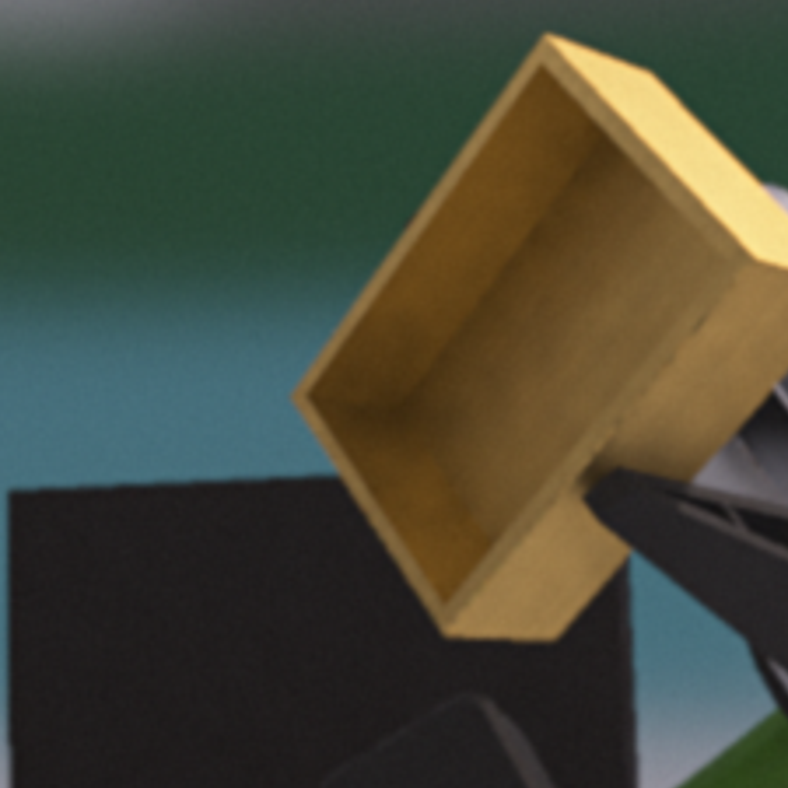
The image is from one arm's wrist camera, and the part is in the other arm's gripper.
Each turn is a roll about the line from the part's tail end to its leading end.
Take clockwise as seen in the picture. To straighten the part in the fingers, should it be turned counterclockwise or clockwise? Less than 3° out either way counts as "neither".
Clockwise

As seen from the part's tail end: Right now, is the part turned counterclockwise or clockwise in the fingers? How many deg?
Clockwise, 4°

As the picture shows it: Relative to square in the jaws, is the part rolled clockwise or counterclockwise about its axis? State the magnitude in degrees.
Counterclockwise, 4°

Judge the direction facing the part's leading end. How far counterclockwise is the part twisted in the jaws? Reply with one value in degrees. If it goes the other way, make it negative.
4
